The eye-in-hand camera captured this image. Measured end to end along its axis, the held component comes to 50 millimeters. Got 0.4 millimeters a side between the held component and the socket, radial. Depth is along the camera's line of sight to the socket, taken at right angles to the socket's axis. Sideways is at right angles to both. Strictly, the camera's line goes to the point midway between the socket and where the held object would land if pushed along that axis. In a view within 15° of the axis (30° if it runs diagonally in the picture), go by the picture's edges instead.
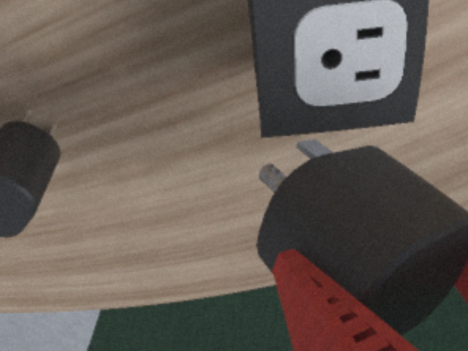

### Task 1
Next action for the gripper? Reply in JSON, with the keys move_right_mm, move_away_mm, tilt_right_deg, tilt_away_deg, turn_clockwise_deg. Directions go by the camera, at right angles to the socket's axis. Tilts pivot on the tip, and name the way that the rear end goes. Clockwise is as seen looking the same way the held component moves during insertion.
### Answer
{"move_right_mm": 25.0, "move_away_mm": -10.3, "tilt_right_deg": -31, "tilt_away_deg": -1, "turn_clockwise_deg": -17}
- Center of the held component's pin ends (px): (283, 168)
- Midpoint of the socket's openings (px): (351, 56)
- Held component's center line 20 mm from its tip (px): (331, 210)
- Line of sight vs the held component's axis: 49°
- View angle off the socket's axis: 35°
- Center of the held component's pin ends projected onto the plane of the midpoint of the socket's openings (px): (277, 114)
